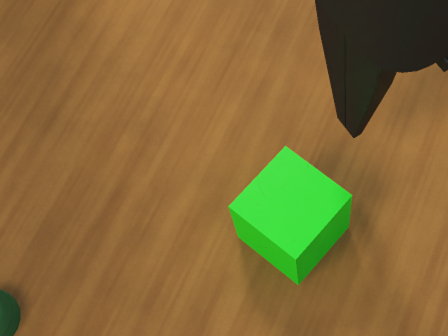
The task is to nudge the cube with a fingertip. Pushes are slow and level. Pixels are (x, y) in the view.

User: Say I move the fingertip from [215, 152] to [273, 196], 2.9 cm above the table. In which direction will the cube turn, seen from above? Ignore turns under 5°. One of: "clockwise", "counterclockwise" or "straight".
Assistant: straight
